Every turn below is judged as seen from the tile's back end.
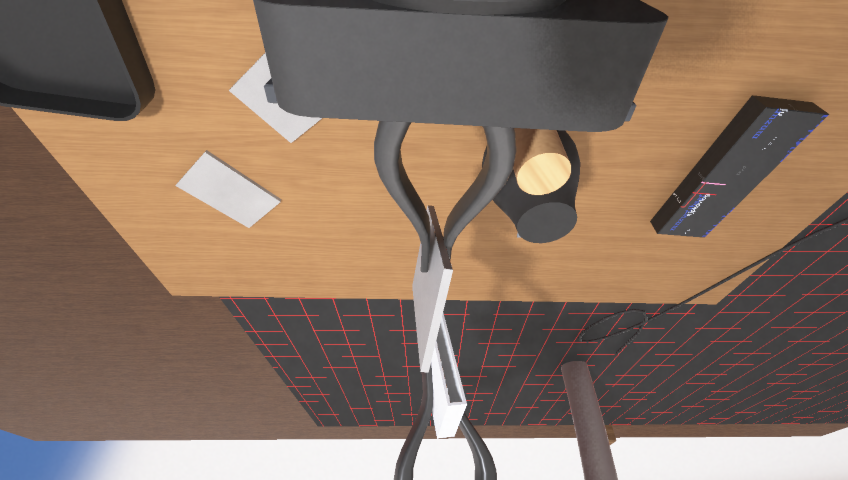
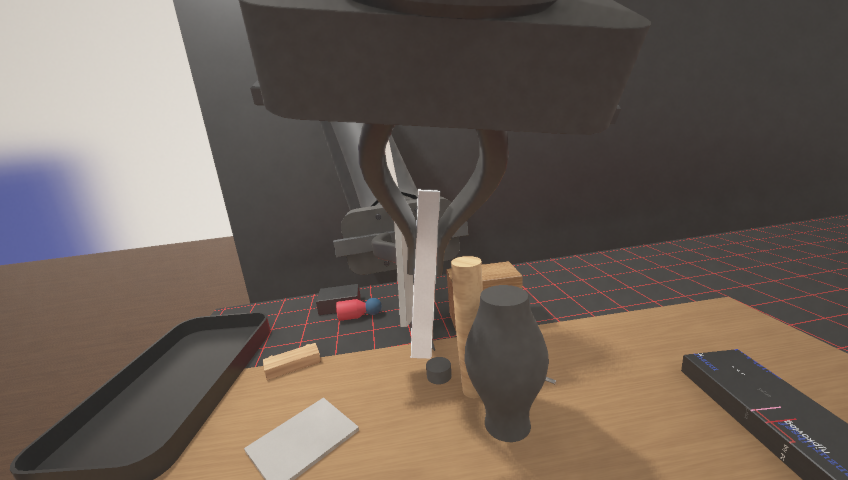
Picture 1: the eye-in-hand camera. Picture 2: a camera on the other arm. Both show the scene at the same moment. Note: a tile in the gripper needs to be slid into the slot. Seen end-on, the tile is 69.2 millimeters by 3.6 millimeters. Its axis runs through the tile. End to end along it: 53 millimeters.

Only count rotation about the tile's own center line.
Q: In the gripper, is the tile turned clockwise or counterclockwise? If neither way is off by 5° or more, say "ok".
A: counterclockwise
